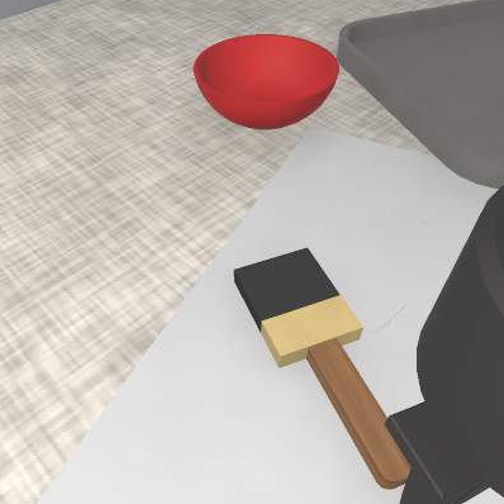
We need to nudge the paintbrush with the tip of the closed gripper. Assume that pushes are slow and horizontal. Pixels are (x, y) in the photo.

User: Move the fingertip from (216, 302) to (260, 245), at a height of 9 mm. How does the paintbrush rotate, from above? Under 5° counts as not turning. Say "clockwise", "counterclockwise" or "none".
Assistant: clockwise
